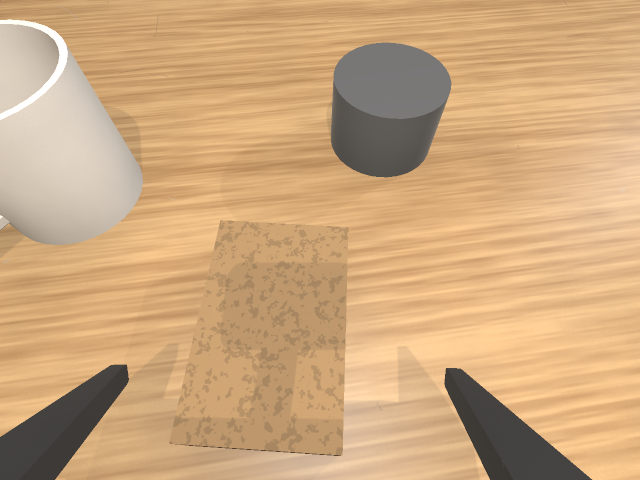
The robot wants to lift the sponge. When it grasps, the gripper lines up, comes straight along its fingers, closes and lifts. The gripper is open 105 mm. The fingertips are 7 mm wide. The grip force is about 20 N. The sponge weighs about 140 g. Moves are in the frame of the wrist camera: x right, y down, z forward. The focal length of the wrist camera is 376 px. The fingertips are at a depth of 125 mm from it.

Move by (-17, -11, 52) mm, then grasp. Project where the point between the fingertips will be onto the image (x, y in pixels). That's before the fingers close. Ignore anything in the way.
(259, 311)

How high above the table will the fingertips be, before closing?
18 mm

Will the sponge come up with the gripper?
Yes.

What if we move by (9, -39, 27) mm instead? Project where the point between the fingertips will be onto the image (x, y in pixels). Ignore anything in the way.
(315, 252)

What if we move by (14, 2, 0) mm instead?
(330, 379)

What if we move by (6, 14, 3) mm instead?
(304, 411)
